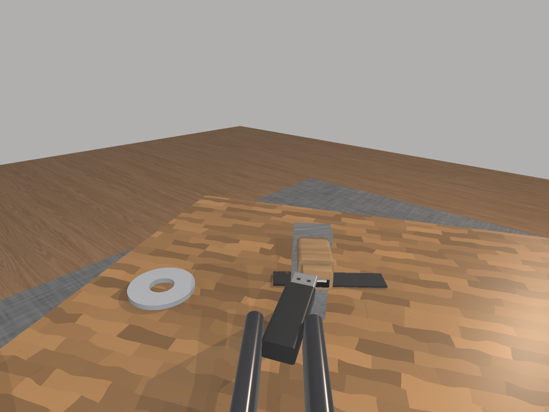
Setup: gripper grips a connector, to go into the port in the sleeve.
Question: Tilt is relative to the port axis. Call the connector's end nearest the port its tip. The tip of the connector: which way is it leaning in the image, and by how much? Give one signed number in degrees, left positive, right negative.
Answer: -15°
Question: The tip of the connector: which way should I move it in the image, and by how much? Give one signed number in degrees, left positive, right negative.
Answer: 15°
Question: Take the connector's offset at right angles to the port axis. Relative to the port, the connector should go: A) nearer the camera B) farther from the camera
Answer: B
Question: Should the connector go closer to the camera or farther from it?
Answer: Farther
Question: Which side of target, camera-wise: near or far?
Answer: Near.
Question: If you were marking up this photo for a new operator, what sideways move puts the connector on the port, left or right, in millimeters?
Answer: Right, 6.0 mm
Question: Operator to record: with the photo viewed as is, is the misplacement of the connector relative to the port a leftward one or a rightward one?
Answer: Leftward
